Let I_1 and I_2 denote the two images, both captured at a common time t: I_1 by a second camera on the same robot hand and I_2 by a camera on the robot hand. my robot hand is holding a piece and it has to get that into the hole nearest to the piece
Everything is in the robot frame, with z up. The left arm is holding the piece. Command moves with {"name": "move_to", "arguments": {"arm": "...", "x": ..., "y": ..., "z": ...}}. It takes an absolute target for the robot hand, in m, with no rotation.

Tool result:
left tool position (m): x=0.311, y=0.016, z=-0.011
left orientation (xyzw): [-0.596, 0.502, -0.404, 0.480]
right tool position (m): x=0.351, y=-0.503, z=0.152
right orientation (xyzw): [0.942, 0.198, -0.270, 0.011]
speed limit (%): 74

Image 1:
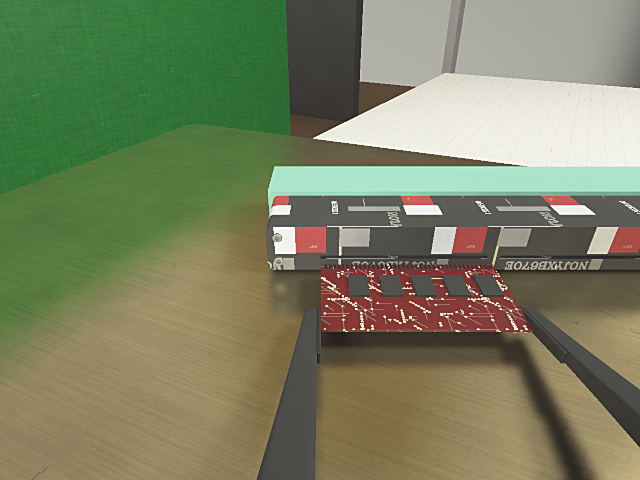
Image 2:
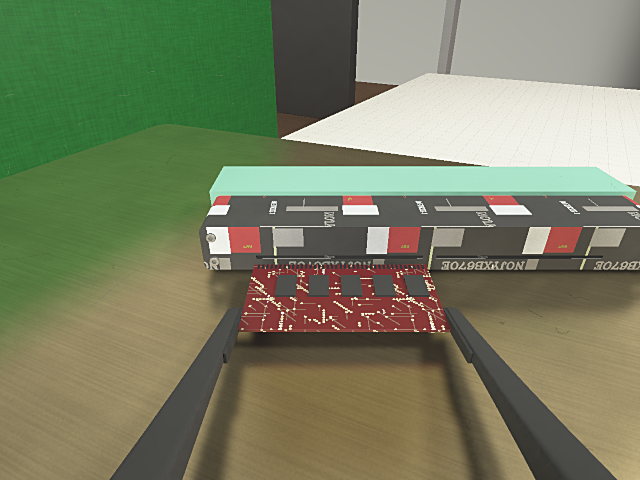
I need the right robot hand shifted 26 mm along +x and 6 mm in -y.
{"name": "move_to", "arguments": {"arm": "right", "x": 0.377, "y": -0.509, "z": 0.152}}
